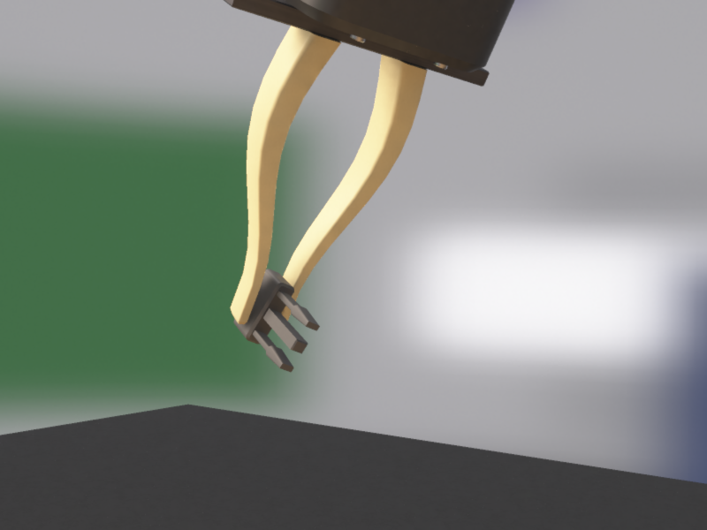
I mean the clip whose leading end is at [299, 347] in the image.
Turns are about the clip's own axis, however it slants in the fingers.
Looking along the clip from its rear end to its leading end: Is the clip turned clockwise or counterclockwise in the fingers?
Counterclockwise
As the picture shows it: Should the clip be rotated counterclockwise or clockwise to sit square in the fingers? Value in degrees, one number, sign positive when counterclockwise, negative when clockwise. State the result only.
16
